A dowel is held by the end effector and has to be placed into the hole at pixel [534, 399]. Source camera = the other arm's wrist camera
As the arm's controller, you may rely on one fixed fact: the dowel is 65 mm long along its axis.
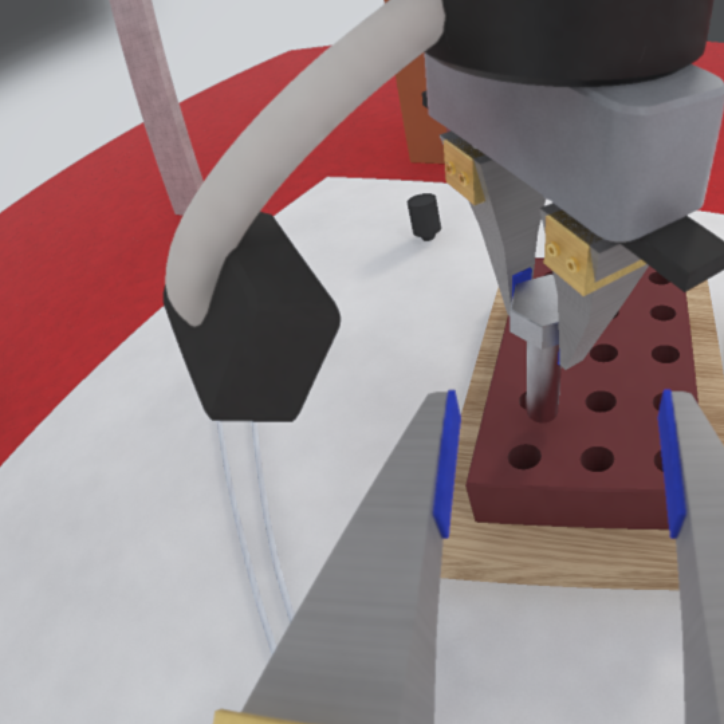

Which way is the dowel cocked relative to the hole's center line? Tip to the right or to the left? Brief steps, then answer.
Tip at (542, 412)
50 mm back along its center line: (545, 329)
If it were straight, that would be at (532, 316)
The difference has a component of 12.0 px to the right
At about 2.73 px/mm, that's 12.0 / 2.73 = 4.4 mm
Its top leans asin(4.4 / 50) = 5° that way, so its tip points to the left
Answer: Left
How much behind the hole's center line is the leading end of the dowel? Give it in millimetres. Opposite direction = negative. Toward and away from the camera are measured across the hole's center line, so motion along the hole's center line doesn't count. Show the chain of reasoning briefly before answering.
Tip at (542, 412), hole at (534, 399)
Gap along the axis ≈ 5.0 mm
Pushed straight in, it lands at (543, 420)
Its miss has a component of 21.8 px toward the viewer
Scale that way ≈ 1.61 px/mm
Offset = 21.8 / 1.61 = 13.5 mm
Answer: -13.5
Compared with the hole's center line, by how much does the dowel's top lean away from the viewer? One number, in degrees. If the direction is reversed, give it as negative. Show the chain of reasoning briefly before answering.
If it were straight, the dowel would be seen about 45° from end-on
It's seen about 37° from end-on
Its top leans 45 - 37 = 8° toward the viewer, so its tip points away from the viewer
Answer: -8
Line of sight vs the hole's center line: 46 degrees
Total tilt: 10 degrees
